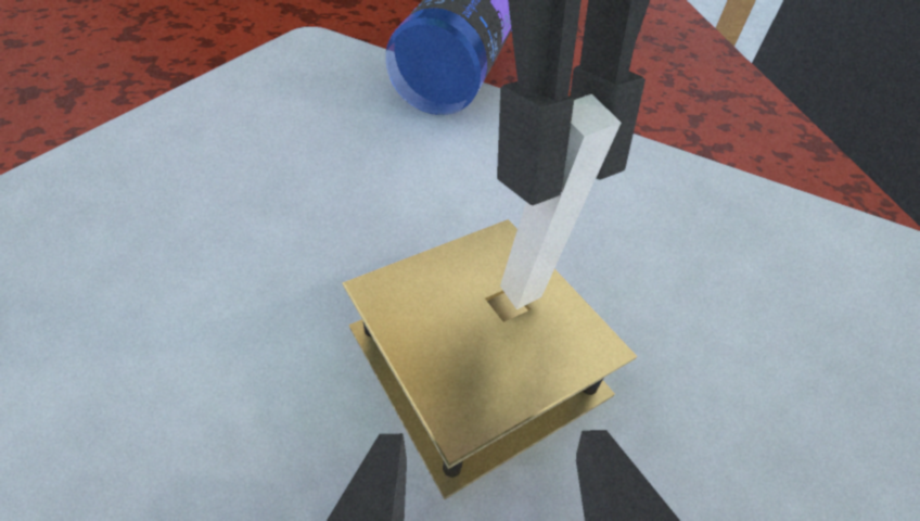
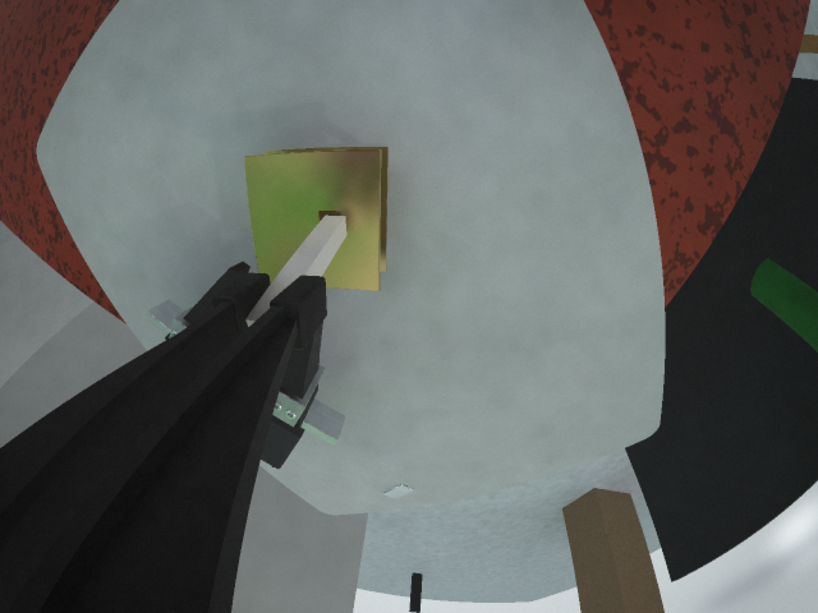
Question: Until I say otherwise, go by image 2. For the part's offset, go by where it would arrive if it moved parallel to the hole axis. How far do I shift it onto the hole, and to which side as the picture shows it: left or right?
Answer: 3.7 mm to the left

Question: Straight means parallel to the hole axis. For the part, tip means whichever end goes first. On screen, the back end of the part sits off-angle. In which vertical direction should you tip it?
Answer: Up

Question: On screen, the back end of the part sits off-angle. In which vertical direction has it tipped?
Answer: Down

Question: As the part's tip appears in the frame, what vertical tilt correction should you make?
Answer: Tip tilted down

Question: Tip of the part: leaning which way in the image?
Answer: Right
